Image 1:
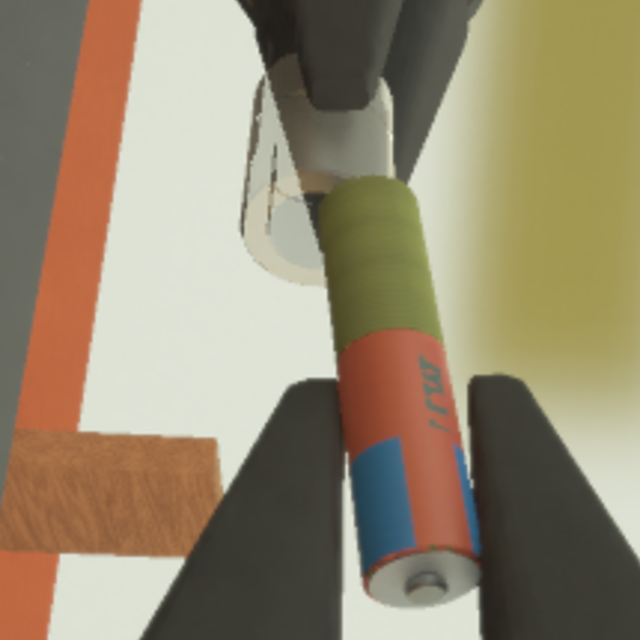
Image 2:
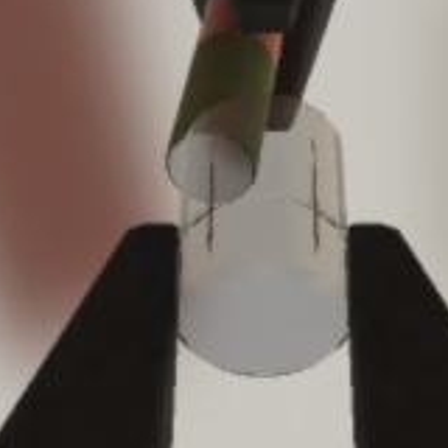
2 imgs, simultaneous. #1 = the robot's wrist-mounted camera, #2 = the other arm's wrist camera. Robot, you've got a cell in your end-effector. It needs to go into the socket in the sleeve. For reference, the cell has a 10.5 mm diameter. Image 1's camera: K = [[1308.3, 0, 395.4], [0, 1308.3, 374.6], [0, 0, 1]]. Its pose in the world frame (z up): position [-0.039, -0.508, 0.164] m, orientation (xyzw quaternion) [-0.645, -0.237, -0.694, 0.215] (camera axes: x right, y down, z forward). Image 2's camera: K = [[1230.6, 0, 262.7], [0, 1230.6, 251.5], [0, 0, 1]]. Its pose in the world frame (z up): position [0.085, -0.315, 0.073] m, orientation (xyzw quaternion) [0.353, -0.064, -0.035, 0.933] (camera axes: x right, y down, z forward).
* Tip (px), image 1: x=368, y=209
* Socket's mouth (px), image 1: x=317, y=232
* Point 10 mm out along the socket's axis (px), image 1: x=314, y=294
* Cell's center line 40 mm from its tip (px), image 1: x=418, y=540
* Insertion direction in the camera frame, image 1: [-0.01, -0.72, 0.69]
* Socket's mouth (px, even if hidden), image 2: x=263, y=152
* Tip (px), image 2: x=210, y=168
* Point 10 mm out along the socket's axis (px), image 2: x=263, y=91
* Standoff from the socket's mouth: 3.5 mm
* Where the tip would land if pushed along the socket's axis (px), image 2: x=209, y=190
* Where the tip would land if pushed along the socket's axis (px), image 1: x=368, y=188
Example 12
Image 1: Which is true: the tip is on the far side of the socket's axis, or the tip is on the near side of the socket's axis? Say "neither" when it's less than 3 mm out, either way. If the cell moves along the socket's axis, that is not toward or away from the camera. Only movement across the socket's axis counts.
Near side
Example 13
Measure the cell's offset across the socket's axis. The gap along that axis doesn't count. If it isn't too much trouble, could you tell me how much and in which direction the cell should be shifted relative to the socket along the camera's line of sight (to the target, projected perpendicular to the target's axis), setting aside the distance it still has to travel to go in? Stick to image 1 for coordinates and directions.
6.3 mm away from the camera
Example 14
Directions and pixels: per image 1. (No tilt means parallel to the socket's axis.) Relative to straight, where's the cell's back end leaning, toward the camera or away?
It's leaning away from the camera.
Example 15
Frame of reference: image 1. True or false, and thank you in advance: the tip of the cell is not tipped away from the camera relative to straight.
True
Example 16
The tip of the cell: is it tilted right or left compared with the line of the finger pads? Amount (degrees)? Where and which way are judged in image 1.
Left, 6.2°
